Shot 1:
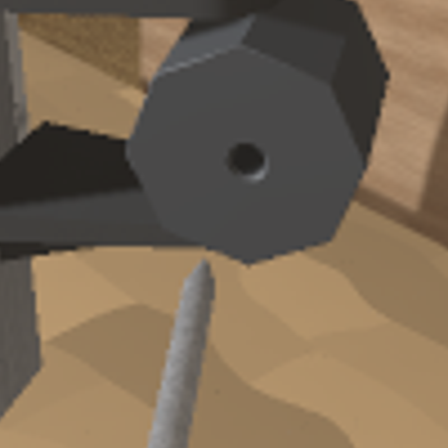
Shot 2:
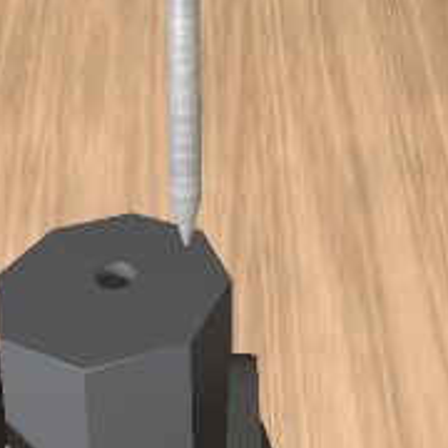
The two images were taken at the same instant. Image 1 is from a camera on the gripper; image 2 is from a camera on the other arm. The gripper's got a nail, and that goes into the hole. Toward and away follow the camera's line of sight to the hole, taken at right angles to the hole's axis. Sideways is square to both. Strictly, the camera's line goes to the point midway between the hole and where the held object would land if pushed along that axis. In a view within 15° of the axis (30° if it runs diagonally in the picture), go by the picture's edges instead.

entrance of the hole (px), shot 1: (247, 162)
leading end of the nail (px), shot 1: (205, 259)
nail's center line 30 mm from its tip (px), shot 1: (175, 407)
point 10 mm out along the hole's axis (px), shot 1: (232, 198)
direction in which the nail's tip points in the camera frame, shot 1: [0.03, -0.35, 0.94]
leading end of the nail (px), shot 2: (186, 244)
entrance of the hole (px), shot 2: (115, 275)
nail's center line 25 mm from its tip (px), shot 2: (184, 58)
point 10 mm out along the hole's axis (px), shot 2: (112, 212)
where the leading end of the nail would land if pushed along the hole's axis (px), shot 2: (187, 297)
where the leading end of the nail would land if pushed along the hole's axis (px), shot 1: (218, 228)

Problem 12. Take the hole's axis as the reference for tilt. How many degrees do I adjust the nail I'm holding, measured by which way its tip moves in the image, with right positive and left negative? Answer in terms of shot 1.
7°

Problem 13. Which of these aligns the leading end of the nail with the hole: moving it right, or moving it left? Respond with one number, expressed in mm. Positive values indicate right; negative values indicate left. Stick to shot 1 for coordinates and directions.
0.1

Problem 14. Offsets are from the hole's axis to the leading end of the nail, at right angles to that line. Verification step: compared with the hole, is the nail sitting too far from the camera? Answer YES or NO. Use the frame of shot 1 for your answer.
YES

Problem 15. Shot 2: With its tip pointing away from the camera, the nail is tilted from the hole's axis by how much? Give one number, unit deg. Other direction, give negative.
-7

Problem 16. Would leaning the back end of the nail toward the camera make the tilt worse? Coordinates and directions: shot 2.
No

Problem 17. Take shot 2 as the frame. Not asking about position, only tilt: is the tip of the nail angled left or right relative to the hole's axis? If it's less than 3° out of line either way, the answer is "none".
none
